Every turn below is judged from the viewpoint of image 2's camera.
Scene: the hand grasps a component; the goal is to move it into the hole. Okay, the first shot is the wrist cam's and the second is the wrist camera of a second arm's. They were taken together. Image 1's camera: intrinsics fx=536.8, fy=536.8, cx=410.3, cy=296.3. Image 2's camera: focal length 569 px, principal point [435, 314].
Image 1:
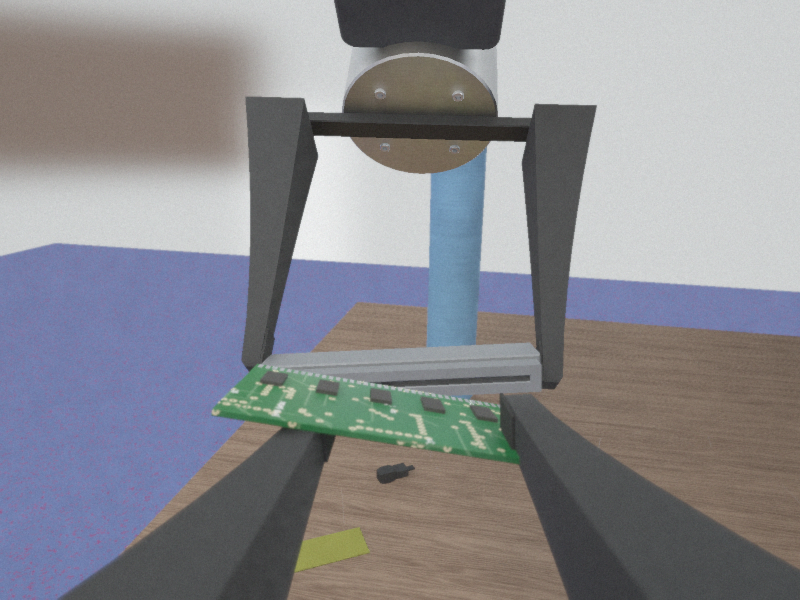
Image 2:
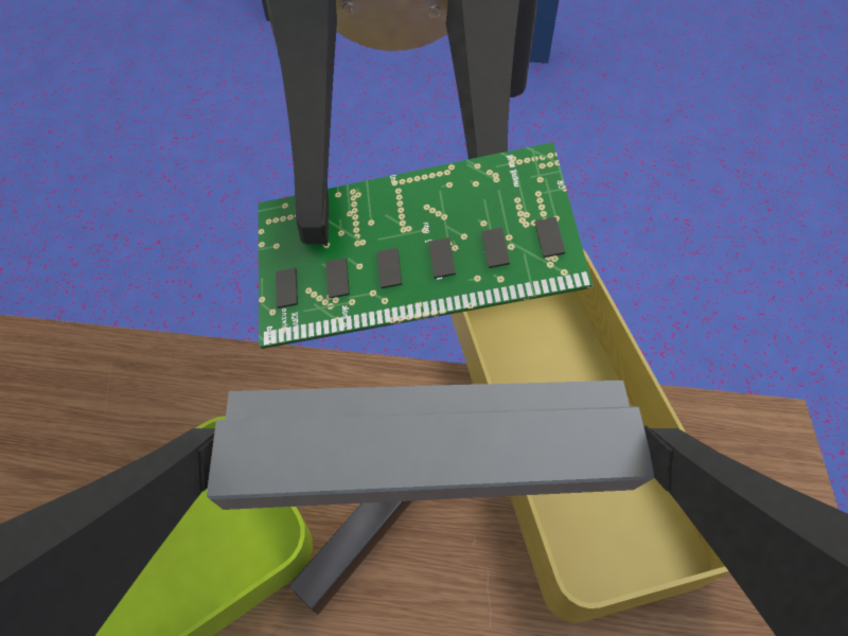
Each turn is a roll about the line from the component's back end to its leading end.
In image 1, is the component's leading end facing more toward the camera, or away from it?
away
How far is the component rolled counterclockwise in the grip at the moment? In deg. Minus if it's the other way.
13
